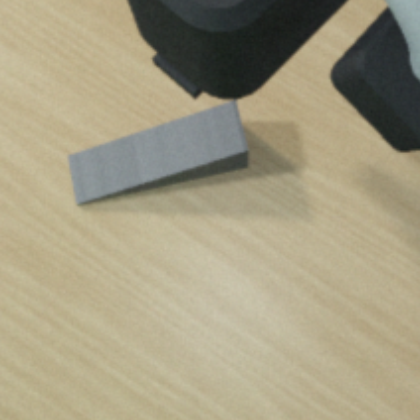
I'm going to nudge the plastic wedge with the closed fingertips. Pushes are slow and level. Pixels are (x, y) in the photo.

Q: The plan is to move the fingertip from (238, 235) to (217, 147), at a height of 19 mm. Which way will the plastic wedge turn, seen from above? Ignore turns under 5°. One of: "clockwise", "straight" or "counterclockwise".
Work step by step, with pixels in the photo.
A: In the photo, it goes mostly up.
The center of mass is at (179, 151). Projected to the push's height, it's at (178, 146).
The push's line passes right of the center of mass.
Pushing up, right of the center of mass, turns it counterclockwise.
Answer: counterclockwise
